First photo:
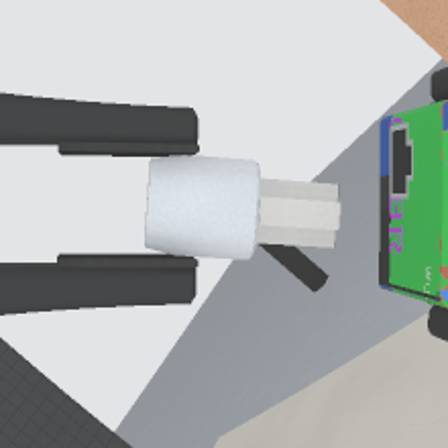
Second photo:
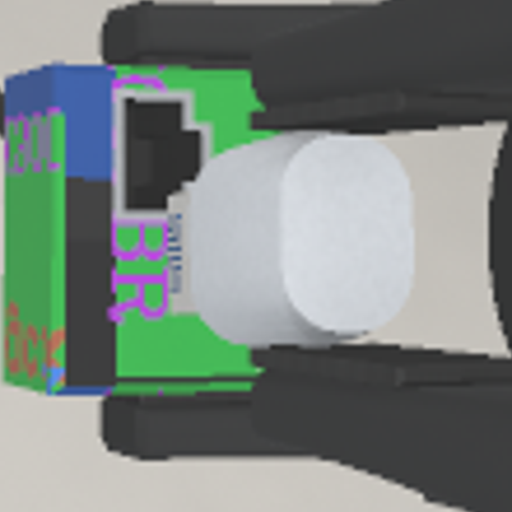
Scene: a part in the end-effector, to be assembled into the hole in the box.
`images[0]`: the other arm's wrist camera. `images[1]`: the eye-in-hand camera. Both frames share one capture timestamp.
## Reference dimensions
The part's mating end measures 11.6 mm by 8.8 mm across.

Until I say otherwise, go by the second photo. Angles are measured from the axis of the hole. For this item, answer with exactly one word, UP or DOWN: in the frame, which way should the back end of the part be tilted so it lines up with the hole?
DOWN
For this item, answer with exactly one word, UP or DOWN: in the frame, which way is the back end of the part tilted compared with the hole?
UP
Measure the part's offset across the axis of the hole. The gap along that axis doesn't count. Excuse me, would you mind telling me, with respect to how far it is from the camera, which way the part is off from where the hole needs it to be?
Too near the camera
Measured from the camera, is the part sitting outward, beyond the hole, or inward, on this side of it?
Inward
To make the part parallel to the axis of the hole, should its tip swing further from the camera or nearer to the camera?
nearer
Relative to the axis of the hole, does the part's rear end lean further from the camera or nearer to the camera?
nearer
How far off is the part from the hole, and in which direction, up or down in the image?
10.4 mm down
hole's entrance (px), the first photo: (399, 161)
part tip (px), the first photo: (332, 215)
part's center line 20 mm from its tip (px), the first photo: (226, 208)
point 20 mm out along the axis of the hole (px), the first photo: (298, 158)
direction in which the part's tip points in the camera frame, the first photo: [0.99, 0.07, 0.12]
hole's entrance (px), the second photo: (154, 155)
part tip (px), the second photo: (198, 254)
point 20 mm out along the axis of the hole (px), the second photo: (232, 146)
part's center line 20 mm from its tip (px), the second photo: (278, 243)
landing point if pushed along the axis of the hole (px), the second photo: (148, 253)
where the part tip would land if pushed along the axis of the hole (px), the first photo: (397, 216)
